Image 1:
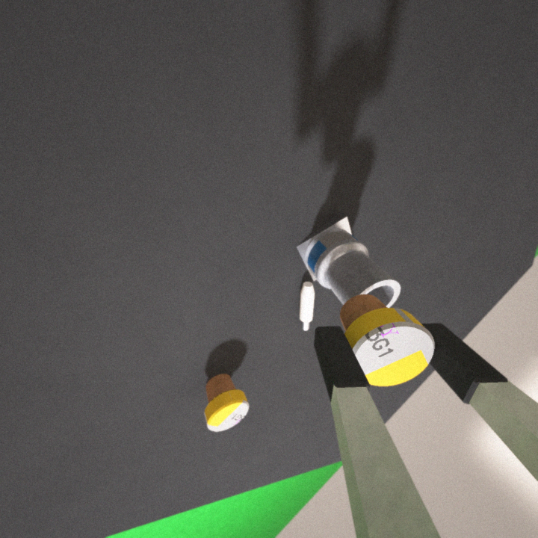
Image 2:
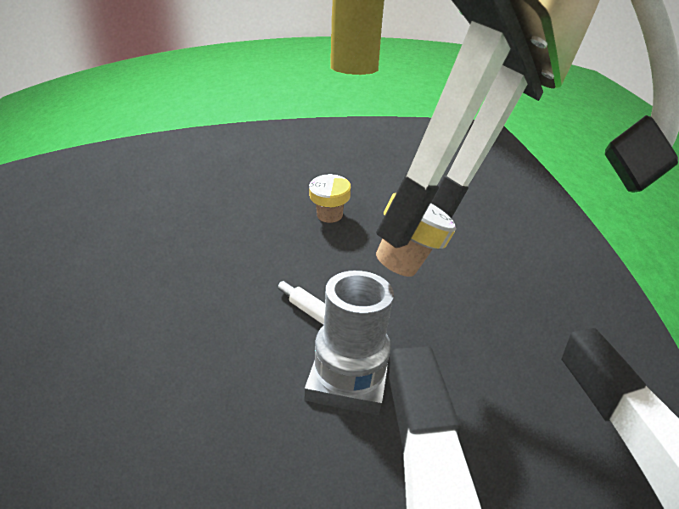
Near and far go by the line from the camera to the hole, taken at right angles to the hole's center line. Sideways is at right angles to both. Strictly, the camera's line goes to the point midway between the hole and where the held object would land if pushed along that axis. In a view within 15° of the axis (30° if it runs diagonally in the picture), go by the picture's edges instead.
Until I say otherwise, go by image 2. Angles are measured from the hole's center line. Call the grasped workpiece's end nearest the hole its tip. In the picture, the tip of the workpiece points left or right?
left
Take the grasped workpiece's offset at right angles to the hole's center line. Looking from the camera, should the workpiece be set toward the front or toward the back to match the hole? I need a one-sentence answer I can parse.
It should be set toward the front.
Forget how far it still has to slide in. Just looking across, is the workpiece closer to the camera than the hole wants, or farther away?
farther away
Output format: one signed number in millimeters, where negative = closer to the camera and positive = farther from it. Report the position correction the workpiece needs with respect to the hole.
-10.7
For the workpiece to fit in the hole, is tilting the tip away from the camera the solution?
Yes
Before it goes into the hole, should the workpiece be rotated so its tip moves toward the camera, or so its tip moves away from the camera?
It should be rotated so its tip moves away from the camera.
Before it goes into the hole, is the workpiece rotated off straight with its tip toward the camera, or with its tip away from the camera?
It's rotated with its tip toward the camera.
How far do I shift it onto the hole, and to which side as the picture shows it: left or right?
12.4 mm to the left
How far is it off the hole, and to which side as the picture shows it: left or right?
12.4 mm to the right
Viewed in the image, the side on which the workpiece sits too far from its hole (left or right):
Right
